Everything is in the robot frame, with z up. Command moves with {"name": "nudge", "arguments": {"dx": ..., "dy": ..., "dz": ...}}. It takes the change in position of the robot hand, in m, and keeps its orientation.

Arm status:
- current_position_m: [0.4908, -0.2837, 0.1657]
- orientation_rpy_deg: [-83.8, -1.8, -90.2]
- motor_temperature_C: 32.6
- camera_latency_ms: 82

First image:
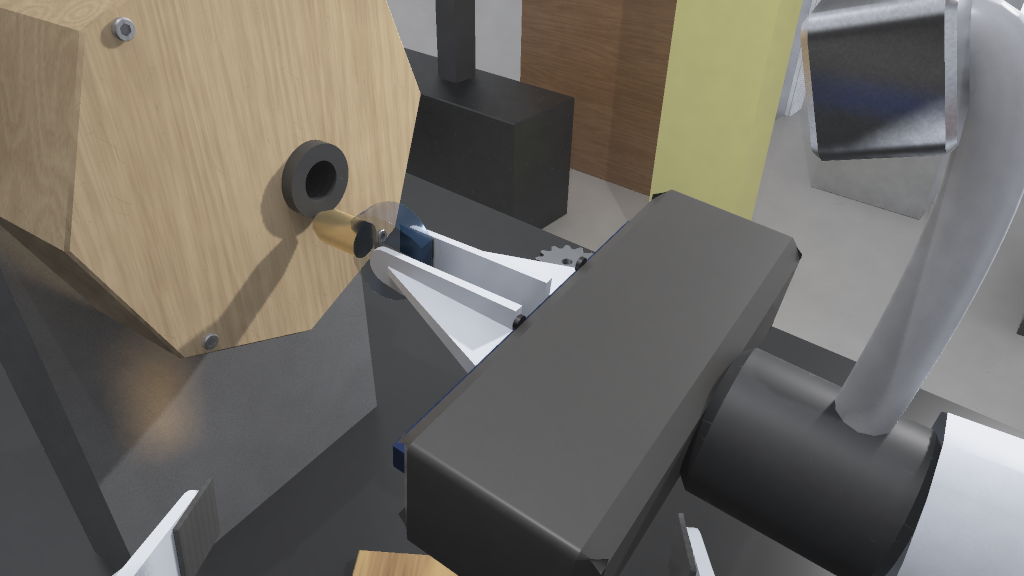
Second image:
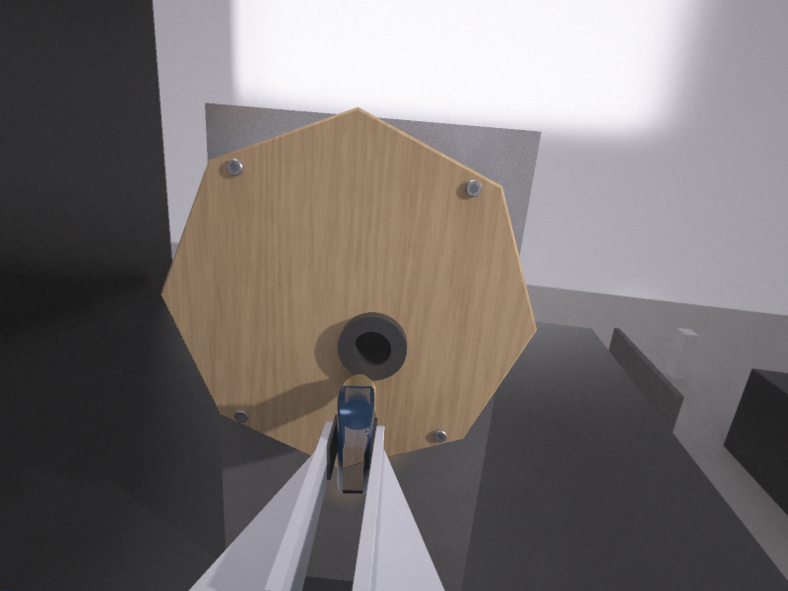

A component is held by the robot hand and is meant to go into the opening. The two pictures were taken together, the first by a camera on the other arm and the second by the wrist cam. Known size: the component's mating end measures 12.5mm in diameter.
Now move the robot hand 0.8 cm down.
{"name": "nudge", "arguments": {"dx": 0.0000, "dy": 0.0000, "dz": -0.0080}}
